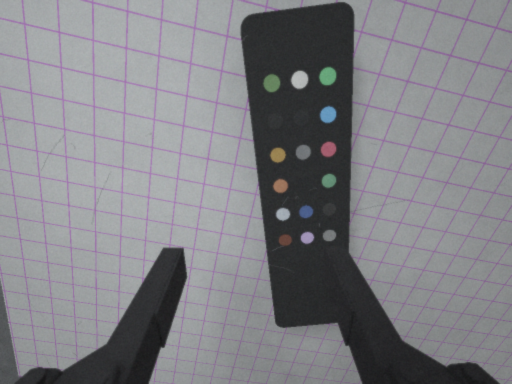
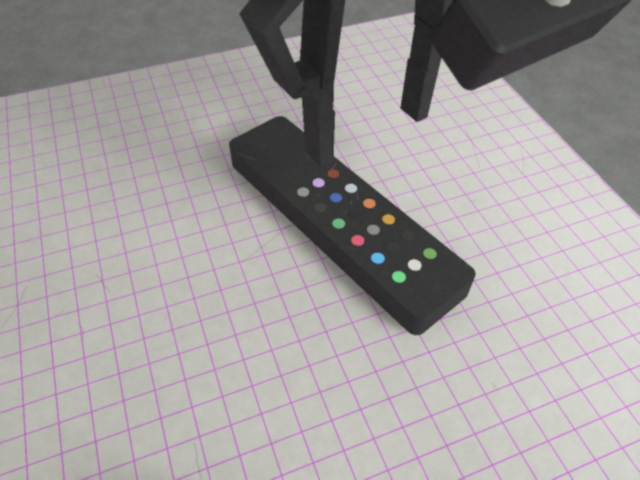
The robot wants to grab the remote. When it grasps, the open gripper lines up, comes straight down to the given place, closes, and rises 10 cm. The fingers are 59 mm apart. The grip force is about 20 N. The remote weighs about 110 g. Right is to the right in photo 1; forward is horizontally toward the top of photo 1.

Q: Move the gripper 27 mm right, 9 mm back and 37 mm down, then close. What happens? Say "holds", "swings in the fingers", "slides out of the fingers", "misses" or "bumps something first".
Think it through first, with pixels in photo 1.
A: Open fingertips: (250, 234) and (353, 233)
Their height above the table: 11 mm
Way in: clear.
The fingers overlap it by 7 mm from their tips.
Width at the pads: 46 mm
Once gripped, the pads press on it about 5° from head-on.
Weight: about 110 g
Center of mass: (302, 197), 21 mm horizontally from the middle of where it's gripped
The pads can hold that.
Answer: holds

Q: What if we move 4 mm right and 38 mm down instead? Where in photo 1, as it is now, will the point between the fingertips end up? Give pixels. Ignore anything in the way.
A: (262, 218)

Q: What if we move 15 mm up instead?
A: (254, 285)

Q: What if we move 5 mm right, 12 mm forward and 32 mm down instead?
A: (263, 204)
